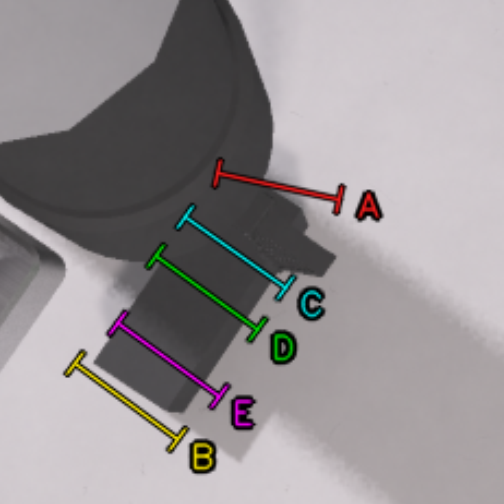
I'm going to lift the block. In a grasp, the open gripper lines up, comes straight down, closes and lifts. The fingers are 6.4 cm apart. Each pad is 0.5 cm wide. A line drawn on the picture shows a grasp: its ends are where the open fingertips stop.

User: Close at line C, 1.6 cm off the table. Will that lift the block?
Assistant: Yes.
